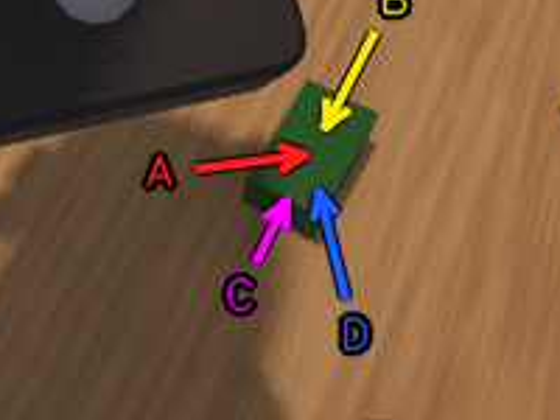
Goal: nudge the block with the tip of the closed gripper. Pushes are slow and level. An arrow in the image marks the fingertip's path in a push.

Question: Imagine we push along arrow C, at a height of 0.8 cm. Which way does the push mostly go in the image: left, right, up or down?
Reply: up

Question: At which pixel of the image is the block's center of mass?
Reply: (310, 157)

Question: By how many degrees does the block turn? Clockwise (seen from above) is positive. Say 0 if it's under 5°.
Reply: 0
